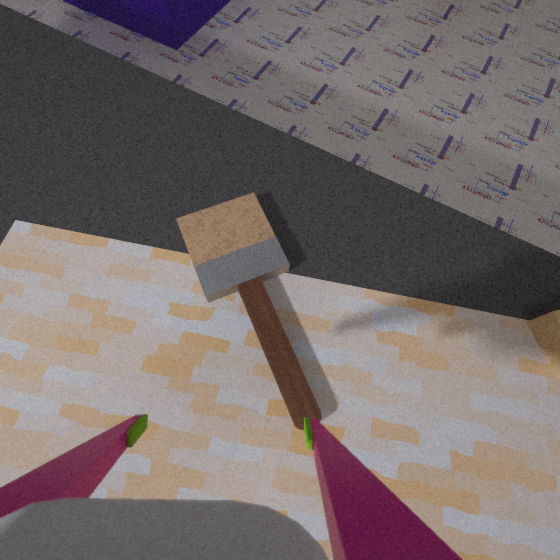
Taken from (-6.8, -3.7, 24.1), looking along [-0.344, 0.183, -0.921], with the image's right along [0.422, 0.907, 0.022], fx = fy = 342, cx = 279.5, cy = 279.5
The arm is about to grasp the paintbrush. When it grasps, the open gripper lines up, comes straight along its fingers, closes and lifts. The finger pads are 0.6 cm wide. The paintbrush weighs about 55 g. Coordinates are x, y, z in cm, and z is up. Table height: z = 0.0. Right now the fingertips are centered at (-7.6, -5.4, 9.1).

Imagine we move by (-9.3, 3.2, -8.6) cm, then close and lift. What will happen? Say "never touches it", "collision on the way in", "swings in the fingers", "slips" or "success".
success

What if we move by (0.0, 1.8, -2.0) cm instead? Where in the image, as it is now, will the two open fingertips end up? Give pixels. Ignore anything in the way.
(200, 403) and (335, 405)

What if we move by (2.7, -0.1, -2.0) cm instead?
(179, 483) and (326, 486)

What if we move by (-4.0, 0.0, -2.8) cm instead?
(143, 346) and (265, 349)

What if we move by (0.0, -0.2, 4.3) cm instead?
(91, 422) and (310, 426)

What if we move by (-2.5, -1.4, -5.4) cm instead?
(143, 388) and (254, 391)

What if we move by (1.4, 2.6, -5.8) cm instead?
(235, 425) and (347, 427)
